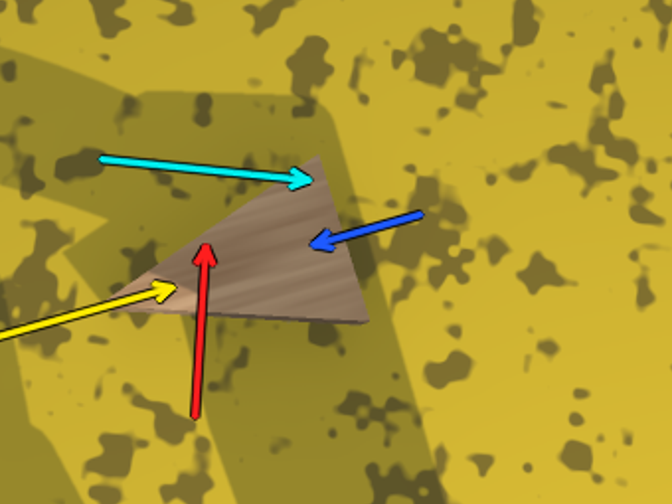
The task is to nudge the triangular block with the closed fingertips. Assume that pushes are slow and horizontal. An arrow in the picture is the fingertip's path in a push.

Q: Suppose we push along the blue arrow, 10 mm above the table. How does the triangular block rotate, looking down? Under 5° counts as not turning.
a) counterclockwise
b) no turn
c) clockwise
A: b

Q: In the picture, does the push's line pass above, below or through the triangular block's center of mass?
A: Through it

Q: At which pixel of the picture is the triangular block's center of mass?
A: (261, 263)

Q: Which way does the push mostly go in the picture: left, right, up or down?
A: left

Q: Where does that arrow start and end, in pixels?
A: From (420, 214) to (314, 244)
